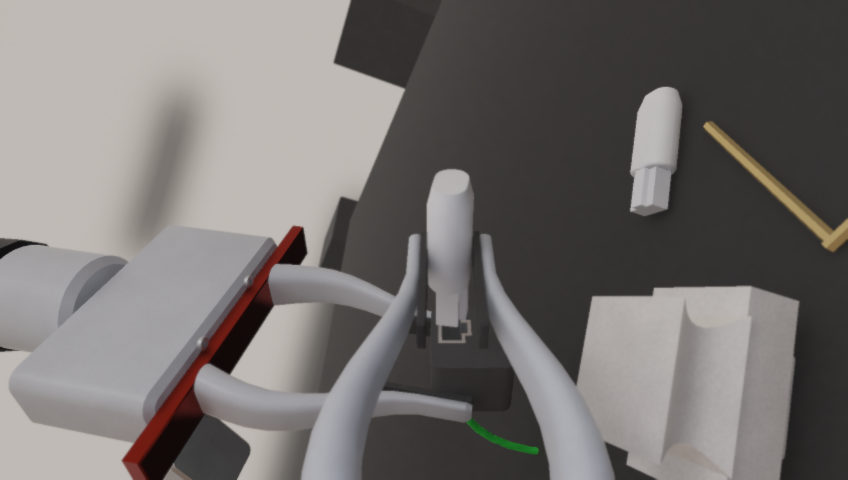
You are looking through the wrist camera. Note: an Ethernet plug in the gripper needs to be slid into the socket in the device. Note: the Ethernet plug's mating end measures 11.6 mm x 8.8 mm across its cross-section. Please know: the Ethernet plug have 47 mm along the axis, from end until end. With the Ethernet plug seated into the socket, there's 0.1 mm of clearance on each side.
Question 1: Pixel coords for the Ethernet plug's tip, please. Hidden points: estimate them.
(449, 313)
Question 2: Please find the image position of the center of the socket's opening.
(451, 327)
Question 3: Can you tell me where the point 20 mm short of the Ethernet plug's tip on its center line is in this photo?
(450, 263)
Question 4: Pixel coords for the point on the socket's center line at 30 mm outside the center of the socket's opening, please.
(452, 259)
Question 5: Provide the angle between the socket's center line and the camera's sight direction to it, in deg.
45
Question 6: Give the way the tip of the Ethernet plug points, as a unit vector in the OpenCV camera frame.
[0.02, 0.81, 0.59]
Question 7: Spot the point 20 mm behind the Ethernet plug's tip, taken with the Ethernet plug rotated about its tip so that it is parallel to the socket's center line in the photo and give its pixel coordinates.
(450, 263)
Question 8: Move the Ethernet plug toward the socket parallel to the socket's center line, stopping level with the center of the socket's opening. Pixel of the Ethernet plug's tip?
(449, 348)
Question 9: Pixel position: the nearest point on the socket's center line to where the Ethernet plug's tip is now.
(452, 293)
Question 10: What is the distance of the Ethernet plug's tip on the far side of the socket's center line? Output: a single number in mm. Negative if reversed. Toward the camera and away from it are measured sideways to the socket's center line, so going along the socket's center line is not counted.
-9.4
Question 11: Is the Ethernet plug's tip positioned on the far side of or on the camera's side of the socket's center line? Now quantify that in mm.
9.4 mm to the camera's side
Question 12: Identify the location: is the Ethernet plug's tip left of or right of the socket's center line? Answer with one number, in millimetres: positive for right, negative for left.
-0.7
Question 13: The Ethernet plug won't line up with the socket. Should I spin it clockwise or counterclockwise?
Spin it 9° counterclockwise.
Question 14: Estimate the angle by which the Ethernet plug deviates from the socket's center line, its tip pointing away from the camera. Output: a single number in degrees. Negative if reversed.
0
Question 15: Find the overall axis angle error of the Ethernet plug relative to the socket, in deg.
0
